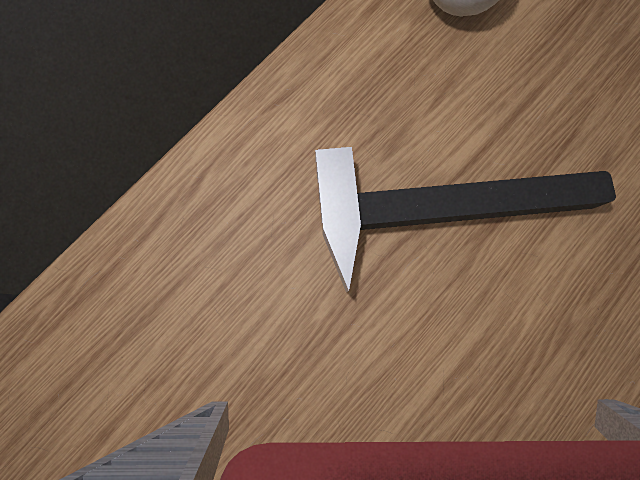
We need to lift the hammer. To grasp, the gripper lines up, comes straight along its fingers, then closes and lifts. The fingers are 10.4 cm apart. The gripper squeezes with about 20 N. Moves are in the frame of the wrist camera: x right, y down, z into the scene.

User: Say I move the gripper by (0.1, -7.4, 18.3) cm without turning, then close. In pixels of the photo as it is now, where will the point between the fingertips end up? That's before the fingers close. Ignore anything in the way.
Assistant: (356, 206)

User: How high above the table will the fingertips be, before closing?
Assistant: 0.5 cm

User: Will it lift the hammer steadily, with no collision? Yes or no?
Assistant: No
